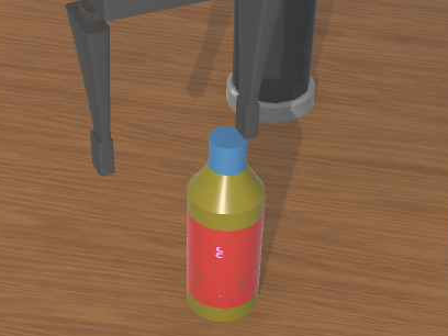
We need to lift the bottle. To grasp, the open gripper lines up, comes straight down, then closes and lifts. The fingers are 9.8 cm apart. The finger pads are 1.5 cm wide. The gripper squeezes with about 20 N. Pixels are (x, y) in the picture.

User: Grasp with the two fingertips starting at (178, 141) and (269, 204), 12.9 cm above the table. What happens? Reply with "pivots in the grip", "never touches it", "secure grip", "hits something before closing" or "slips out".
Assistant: secure grip
